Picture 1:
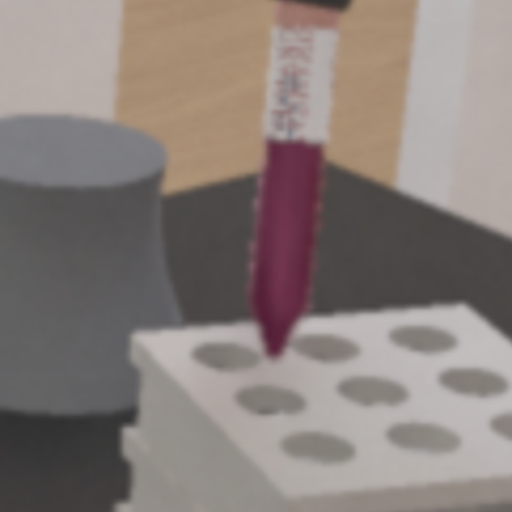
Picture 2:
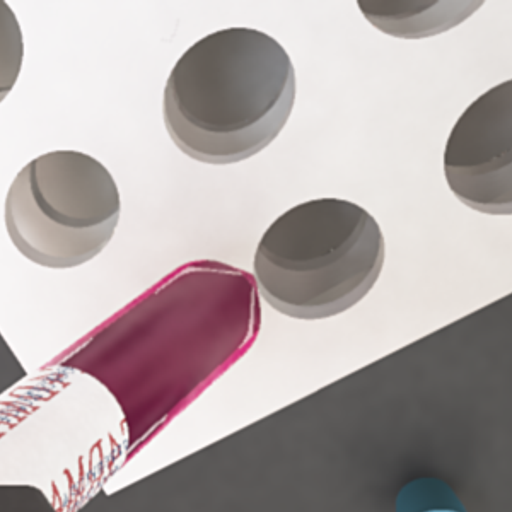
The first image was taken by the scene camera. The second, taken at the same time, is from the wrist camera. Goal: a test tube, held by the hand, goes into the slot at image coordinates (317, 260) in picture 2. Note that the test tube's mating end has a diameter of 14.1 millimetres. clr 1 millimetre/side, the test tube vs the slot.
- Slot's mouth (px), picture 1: (270, 400)
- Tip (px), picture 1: (272, 360)
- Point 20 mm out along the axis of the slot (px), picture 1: (279, 318)
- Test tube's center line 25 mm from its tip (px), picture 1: (284, 250)
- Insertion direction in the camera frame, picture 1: [-0.01, 0.91, 0.41]
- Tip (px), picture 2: (243, 283)
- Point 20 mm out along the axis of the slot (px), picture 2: (327, 305)
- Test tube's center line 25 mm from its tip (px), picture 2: (164, 349)
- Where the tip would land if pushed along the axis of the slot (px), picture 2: (243, 272)
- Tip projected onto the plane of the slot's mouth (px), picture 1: (270, 383)
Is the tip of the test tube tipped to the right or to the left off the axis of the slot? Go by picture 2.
Right
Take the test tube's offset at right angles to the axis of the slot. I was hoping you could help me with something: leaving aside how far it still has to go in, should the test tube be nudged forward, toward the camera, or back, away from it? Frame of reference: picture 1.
forward
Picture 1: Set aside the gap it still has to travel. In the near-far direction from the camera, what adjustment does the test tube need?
Move it nearer the camera.
